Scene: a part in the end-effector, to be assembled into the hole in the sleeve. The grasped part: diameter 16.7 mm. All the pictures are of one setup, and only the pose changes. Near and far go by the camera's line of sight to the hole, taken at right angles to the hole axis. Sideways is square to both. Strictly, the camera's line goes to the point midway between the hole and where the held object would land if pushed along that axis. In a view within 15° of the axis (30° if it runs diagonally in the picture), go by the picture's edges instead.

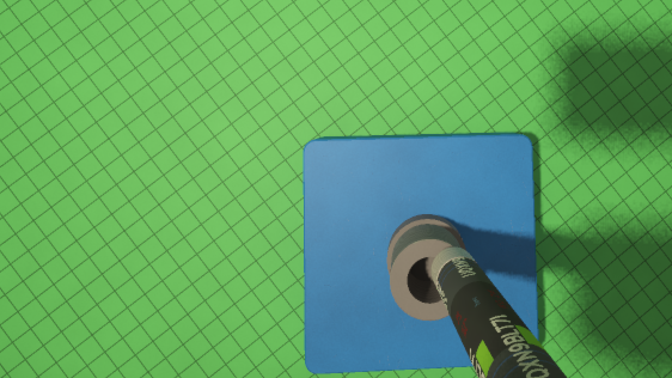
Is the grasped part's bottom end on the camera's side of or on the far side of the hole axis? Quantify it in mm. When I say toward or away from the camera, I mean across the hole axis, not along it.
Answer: Camera's side, 2.5 mm

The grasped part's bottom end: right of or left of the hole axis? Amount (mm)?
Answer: Right, 9.1 mm

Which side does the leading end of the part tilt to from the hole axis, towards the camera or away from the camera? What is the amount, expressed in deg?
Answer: Towards, 2°

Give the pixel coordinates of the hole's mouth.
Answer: (429, 280)

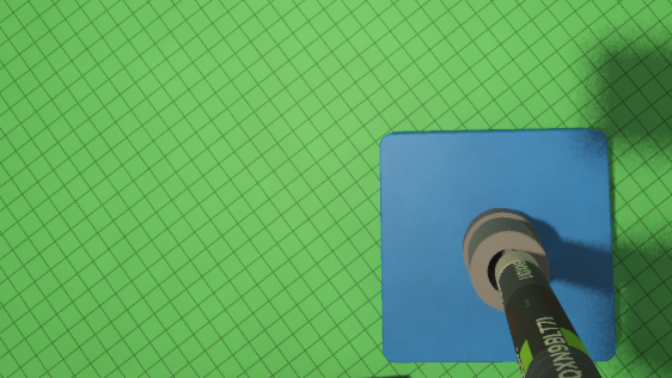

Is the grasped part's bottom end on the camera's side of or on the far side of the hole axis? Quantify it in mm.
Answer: Far side, 1.0 mm

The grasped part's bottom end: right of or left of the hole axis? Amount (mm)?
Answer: Right, 2.4 mm

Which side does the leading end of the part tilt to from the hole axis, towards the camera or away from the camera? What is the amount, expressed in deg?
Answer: 0°

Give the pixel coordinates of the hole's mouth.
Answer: (510, 271)

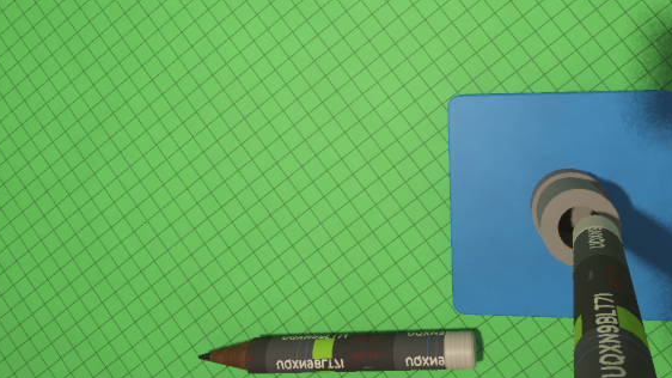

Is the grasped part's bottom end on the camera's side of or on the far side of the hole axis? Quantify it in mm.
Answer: Far side, 3.1 mm

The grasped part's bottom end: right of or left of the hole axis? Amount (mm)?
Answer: Right, 3.4 mm

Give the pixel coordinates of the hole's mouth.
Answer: (580, 228)
